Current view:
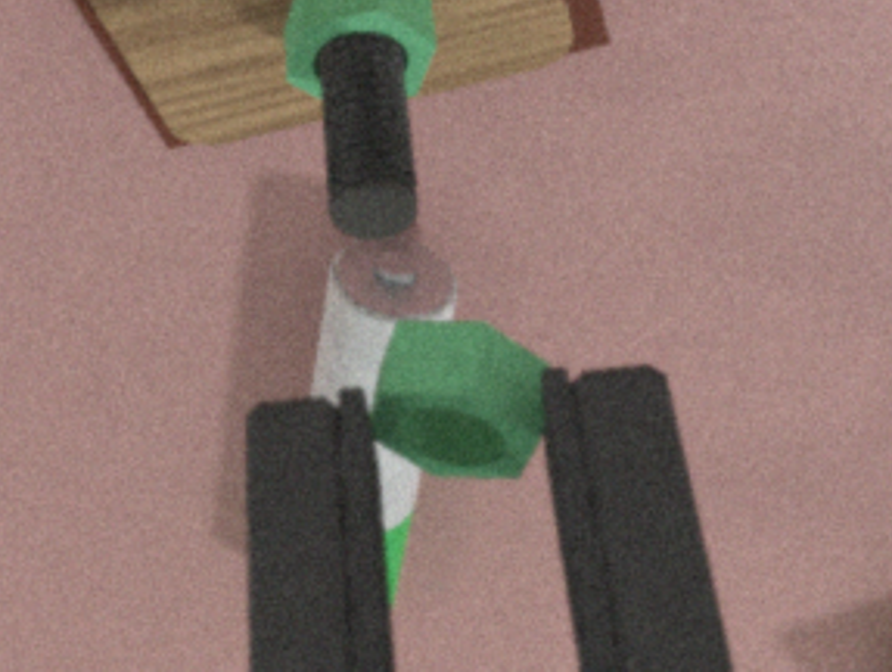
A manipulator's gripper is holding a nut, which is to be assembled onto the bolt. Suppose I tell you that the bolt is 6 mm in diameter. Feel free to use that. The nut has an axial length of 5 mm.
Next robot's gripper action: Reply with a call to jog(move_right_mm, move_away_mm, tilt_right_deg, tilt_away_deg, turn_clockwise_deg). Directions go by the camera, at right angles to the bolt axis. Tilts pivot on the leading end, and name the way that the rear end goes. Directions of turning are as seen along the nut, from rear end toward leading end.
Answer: jog(-4.6, -3.2, 15, 0, 0)
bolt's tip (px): [374, 215]
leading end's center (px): [464, 361]
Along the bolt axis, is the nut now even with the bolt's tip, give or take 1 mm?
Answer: no
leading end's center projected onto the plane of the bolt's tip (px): [448, 236]
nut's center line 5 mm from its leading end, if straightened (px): [474, 437]
